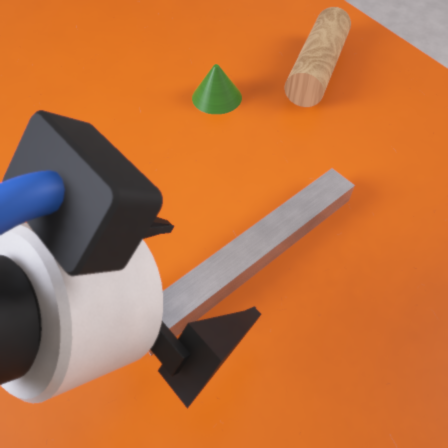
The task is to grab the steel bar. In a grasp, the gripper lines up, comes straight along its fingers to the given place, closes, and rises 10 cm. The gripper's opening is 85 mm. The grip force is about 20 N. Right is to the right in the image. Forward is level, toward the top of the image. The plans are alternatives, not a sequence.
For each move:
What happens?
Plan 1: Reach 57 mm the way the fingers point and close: It's held firmly, and lifts cleanly.
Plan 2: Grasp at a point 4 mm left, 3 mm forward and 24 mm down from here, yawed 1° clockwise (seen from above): It swings in the fingers, since they grip too far from its center of mass.
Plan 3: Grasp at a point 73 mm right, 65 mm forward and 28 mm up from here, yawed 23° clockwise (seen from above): The fingers miss it, and close on air.
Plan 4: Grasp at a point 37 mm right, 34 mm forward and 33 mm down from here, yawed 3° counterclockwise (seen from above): It's held firmly, and lifts cleanly.
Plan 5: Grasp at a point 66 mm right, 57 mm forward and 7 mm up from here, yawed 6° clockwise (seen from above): The fingers miss it, and close on air.
